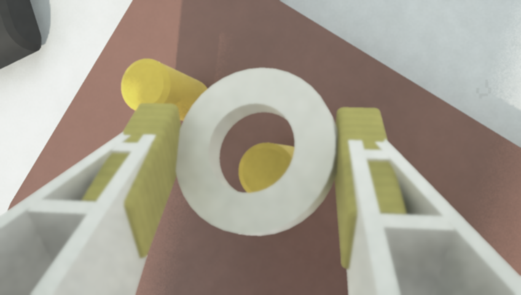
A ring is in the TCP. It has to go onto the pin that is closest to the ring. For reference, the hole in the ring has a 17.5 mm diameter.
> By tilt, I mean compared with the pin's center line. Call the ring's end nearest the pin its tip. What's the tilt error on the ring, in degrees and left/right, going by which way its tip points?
7° right

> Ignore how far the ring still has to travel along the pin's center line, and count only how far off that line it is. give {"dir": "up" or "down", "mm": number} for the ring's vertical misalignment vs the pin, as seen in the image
{"dir": "up", "mm": 4}

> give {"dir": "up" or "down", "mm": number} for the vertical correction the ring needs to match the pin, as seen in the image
{"dir": "down", "mm": 4}

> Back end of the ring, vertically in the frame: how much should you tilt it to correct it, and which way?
13°, down

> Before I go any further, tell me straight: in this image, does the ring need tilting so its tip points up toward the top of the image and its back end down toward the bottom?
Yes

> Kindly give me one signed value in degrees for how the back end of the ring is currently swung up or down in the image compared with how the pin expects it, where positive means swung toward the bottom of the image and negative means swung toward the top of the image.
-13°
